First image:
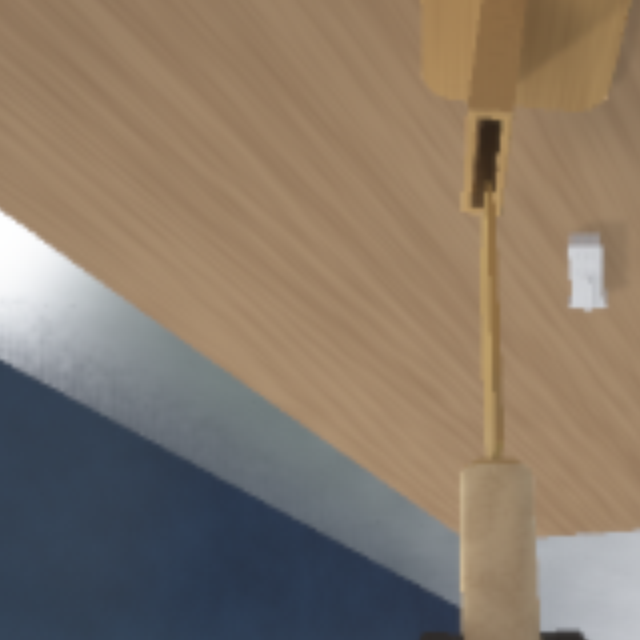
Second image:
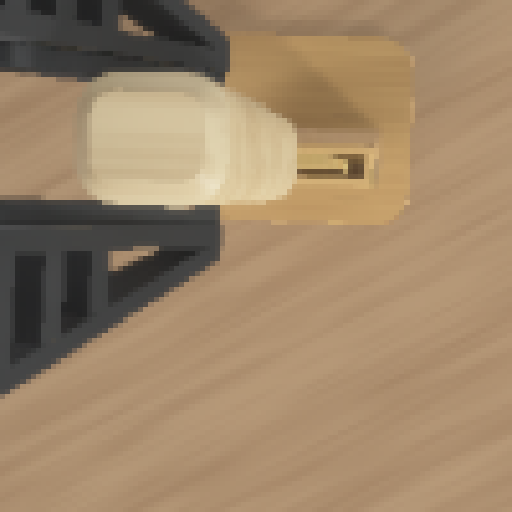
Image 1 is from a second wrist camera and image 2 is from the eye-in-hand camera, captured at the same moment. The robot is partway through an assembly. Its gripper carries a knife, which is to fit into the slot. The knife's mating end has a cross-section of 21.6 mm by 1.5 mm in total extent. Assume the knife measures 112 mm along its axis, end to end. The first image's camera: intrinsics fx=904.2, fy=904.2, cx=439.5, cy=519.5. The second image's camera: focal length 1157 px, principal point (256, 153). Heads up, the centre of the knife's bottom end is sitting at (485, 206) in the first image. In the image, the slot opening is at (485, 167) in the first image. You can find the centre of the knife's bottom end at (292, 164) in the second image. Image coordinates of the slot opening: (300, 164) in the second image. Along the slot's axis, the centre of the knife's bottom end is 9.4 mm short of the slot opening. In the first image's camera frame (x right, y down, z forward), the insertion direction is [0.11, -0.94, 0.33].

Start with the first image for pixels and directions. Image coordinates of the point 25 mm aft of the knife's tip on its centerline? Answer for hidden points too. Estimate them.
(489, 320)
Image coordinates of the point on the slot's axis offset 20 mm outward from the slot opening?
(475, 254)
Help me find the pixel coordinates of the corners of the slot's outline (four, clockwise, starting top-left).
(477, 118), (502, 121), (493, 210), (471, 208)
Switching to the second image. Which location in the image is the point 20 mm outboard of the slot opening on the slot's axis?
(288, 176)
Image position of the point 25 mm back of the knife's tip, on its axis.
(274, 161)
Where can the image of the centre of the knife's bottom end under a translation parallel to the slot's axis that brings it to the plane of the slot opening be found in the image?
(297, 159)
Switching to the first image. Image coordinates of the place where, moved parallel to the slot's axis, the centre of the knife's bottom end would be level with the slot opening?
(490, 166)
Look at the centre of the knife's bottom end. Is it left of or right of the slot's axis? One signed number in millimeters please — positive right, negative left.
0.9
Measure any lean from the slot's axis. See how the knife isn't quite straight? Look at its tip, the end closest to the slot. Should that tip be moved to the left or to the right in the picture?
Right
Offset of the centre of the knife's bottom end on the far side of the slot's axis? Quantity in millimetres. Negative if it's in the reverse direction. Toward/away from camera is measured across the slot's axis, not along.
-0.5
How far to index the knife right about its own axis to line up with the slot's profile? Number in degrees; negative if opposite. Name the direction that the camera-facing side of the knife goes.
0
